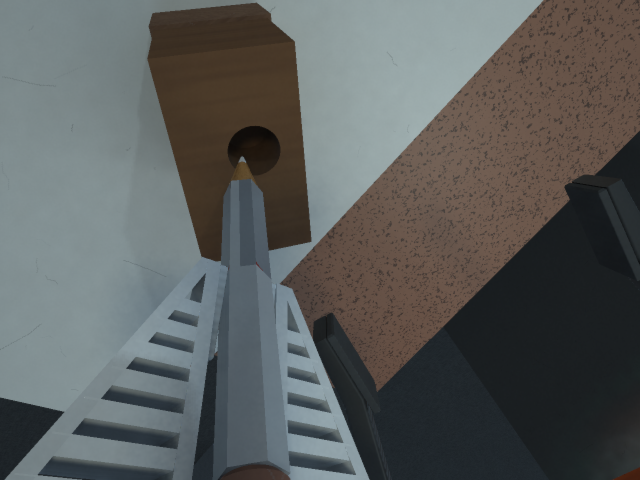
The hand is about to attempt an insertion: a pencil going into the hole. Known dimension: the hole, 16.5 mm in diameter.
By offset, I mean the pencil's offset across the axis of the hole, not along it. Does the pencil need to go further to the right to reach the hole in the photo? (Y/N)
Y

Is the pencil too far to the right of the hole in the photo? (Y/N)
N

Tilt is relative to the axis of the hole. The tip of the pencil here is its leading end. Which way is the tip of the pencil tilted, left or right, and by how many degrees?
Right, 7 degrees

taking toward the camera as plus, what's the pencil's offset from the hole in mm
+4 mm
